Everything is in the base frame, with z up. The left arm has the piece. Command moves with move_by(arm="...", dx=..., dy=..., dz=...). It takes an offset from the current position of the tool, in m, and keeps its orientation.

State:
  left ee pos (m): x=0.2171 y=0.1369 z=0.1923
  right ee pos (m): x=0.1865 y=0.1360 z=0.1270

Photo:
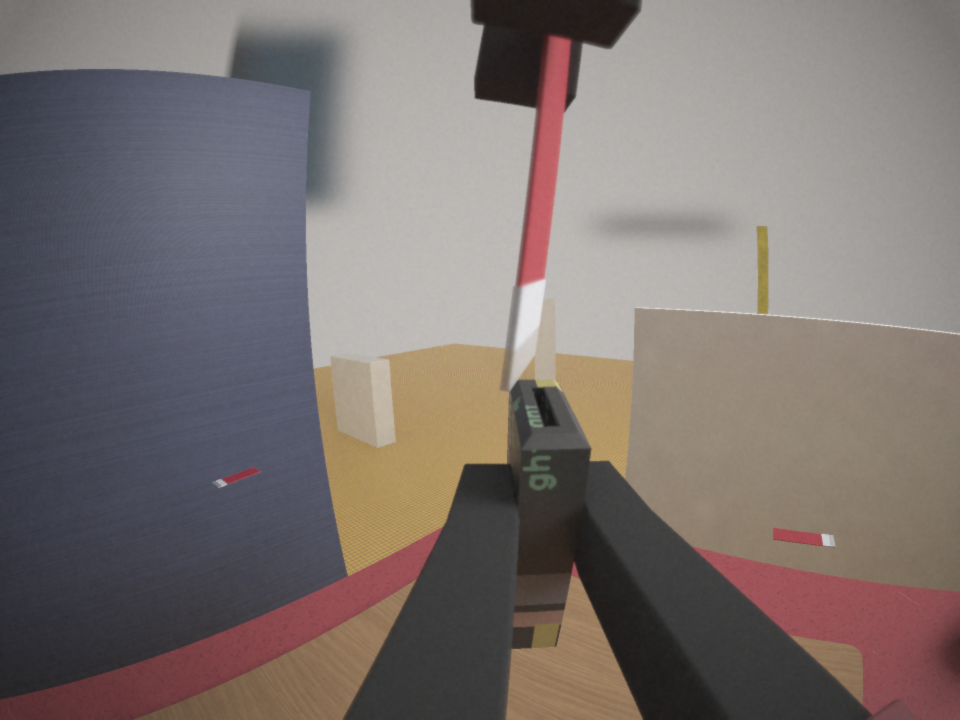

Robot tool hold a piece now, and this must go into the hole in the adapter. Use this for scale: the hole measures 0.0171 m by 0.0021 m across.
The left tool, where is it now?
x=0.2171 y=0.1369 z=0.1923
